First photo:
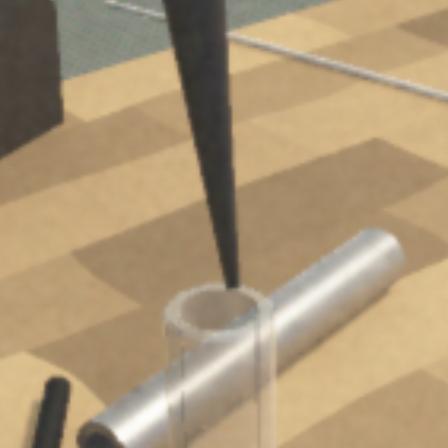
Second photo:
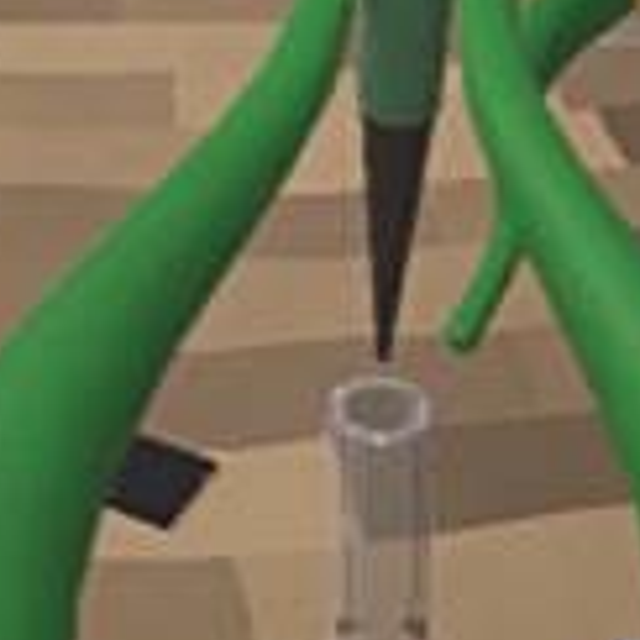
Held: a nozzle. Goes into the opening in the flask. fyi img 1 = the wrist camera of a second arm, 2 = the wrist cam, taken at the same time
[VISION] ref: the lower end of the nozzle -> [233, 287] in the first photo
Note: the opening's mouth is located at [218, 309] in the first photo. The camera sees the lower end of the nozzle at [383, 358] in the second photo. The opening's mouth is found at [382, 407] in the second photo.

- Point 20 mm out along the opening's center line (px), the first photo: [215, 148]
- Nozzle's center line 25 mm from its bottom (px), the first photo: [202, 63]
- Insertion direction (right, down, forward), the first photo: [0.01, 0.90, 0.44]
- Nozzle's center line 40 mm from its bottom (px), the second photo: [398, 113]
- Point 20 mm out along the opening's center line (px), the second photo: [384, 276]
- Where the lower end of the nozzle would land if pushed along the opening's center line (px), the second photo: [382, 388]
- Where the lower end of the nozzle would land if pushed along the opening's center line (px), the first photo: [233, 325]
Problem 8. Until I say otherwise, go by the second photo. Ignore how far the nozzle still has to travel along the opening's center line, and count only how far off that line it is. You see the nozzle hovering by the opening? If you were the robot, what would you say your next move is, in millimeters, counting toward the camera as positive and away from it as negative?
+3.7 mm
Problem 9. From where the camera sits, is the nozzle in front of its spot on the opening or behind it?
behind
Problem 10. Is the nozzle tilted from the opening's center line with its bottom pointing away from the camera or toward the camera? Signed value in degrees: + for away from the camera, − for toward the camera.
12
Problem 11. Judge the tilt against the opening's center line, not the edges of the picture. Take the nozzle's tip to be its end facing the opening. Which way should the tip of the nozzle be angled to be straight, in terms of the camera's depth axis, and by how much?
Toward the camera, 12°
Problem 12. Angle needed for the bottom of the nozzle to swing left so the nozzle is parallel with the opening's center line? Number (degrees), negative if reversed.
-1
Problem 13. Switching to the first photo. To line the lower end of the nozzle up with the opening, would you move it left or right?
Left
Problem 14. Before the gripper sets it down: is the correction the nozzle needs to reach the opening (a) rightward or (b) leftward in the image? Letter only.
b
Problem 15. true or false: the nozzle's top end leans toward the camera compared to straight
false
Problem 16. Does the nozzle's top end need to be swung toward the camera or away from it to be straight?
The top end needs to be swung toward the camera.
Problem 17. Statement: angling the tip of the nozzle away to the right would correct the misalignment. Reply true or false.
false
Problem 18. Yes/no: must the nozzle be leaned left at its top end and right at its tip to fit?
no
